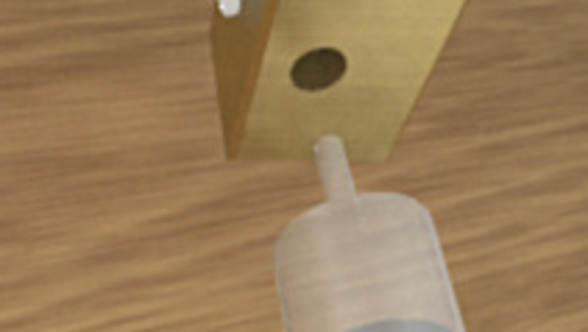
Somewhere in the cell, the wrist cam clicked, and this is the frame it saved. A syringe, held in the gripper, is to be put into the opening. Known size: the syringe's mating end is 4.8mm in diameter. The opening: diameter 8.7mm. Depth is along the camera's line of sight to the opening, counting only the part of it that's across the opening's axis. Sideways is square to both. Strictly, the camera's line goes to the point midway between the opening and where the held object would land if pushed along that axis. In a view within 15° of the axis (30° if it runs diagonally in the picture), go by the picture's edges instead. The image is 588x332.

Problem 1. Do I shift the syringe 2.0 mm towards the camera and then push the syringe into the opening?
Yes. It's already straight, so go ahead.
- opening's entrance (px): (318,70)
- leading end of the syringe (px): (327,144)
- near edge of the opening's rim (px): (314,49)
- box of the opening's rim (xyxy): [289, 47, 347, 91]
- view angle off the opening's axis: 46°
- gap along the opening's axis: 12.9 mm
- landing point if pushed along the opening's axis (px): (314,81)
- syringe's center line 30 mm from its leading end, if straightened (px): (362,317)
